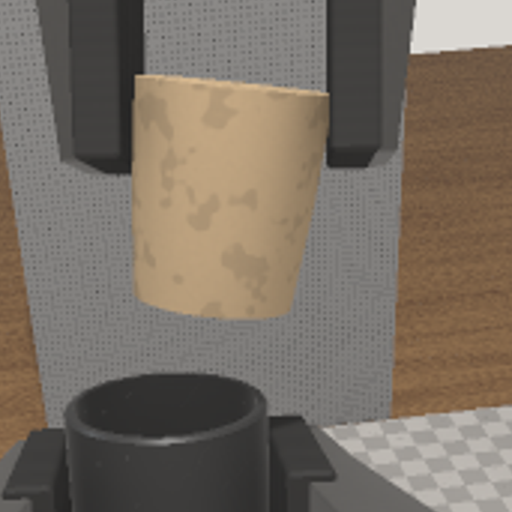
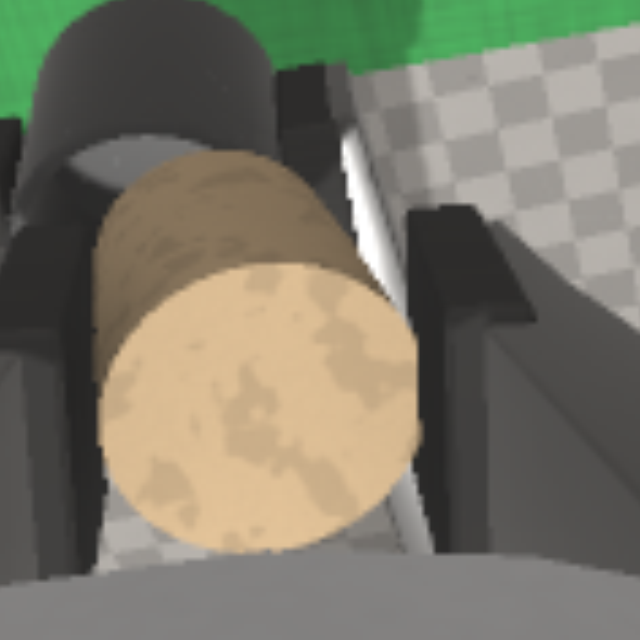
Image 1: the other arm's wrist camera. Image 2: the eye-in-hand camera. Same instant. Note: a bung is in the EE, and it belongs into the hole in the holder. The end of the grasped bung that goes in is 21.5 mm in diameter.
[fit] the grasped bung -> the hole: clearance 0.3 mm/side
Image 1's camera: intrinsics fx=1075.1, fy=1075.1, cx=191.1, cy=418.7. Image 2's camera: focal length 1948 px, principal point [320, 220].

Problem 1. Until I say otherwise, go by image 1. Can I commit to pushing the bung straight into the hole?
No. Tilt the bung's tail end 8° left, pivoting on its leading end. Move the bung 6.3 mm left and 4.3 mm closer to the camera. Then push it straight in.
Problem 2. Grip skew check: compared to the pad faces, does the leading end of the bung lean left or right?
left
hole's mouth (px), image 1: [165, 403]
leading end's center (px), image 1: [212, 299]
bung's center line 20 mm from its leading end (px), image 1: [229, 129]
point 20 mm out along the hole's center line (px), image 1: [156, 239]
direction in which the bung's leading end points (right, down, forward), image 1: [-0.10, 0.94, 0.33]
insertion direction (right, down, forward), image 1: [0.04, 0.94, 0.35]
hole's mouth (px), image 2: [150, 252]
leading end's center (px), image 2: [214, 260]
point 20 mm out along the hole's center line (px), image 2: [144, 371]
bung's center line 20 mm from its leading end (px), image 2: [254, 378]
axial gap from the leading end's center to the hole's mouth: 11.6 mm
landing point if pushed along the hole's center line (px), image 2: [214, 197]
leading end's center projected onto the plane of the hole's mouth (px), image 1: [215, 389]
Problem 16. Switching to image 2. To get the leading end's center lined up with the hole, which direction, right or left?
left
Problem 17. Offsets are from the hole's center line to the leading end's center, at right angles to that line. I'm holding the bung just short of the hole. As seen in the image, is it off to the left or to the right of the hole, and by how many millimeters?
To the right, 5.3 mm
